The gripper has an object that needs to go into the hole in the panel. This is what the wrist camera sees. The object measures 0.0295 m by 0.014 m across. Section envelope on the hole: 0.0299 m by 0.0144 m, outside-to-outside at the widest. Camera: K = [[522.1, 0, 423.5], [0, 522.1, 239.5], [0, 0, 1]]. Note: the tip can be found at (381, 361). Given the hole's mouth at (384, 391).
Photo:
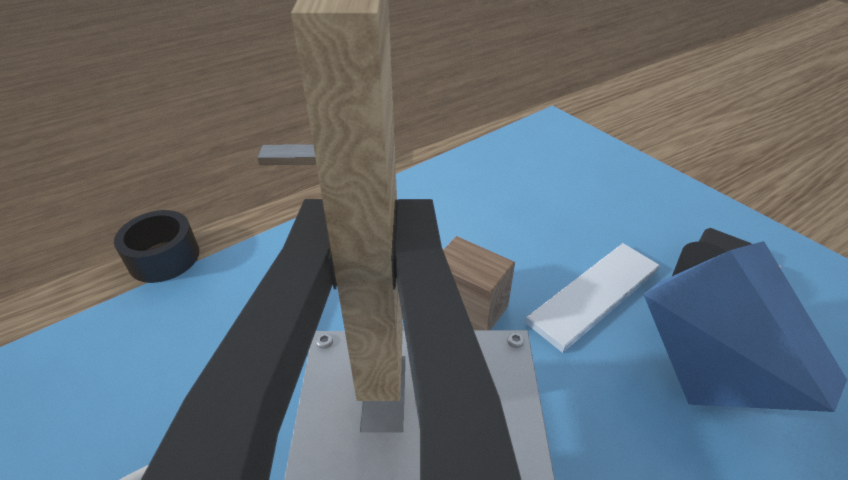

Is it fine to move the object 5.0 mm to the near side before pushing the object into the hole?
Yes. It's already straight, so go ahead.

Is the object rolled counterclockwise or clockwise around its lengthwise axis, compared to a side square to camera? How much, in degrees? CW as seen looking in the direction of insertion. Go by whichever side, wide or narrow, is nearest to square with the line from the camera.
Clockwise, 8°
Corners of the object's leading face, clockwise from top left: (364, 327), (402, 327), (400, 401), (356, 401)
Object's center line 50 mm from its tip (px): (371, 258)
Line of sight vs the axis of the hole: 31°
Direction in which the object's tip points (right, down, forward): [0.00, 0.73, 0.68]
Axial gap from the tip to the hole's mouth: 11.0 mm
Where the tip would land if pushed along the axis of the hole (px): (383, 379)
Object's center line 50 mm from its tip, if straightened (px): (369, 258)
